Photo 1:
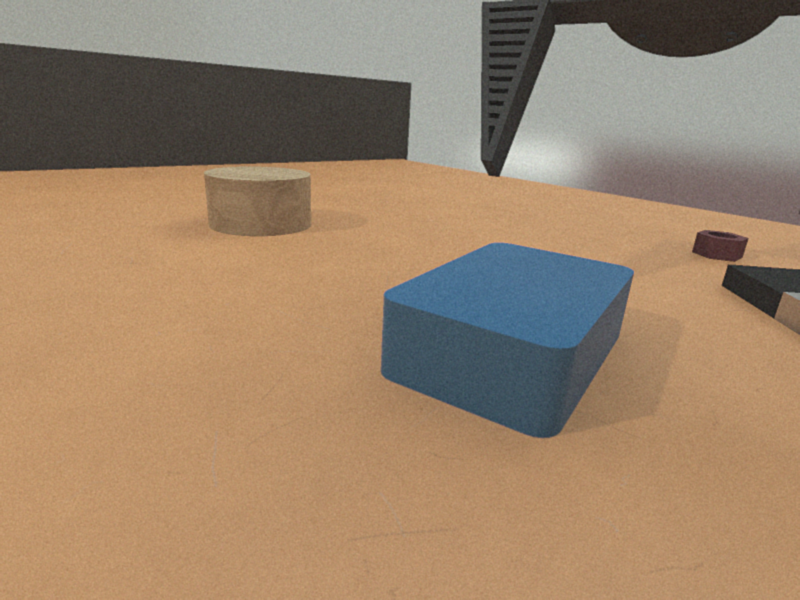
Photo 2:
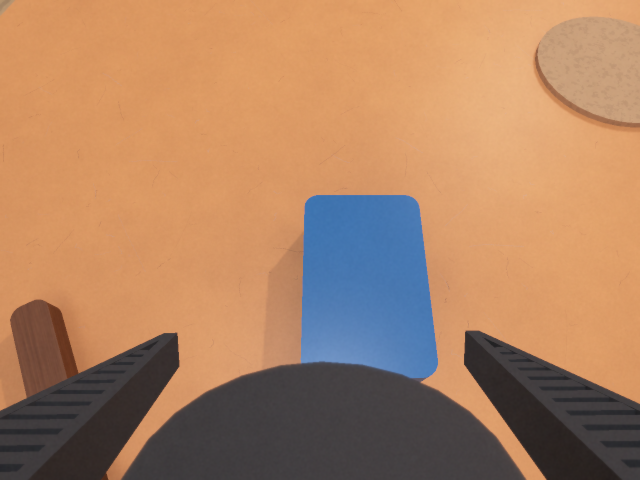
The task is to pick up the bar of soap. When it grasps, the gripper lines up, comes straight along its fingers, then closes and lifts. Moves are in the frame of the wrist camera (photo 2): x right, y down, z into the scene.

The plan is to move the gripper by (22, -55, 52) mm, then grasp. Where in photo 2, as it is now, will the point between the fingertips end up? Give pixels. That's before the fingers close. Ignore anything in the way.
(365, 207)

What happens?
The fingers miss it, and close on air.

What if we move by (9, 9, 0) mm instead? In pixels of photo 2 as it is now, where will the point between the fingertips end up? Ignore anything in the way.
(345, 372)

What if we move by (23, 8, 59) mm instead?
(366, 332)

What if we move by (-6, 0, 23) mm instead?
(307, 333)

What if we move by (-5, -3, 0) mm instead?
(306, 340)

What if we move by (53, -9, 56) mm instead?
(427, 300)

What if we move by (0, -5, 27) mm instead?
(321, 320)

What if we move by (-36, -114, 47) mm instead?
(245, 81)

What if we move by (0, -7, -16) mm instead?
(322, 340)
